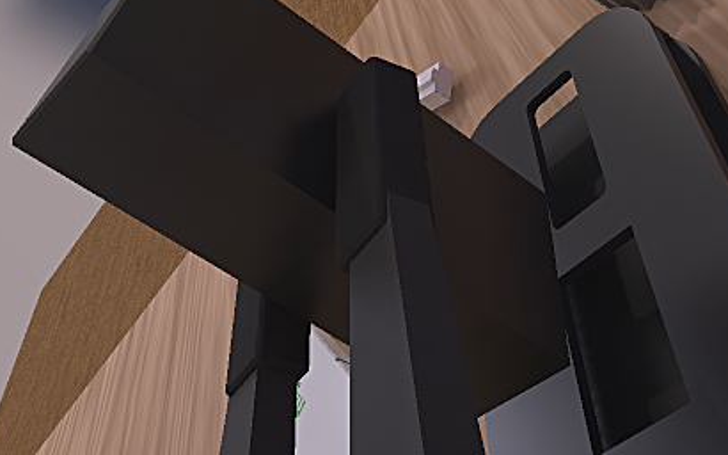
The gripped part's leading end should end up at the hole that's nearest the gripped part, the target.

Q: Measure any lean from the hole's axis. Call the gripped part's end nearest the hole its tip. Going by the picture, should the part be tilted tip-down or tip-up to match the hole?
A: tip-up

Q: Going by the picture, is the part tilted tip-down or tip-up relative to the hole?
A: tip-down

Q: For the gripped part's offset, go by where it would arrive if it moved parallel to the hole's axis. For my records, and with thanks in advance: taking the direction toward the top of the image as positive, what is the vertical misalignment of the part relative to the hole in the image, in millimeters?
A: -2.3 mm

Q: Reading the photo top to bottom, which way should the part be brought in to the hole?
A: Toward the top

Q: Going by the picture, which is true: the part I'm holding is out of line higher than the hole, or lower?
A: lower
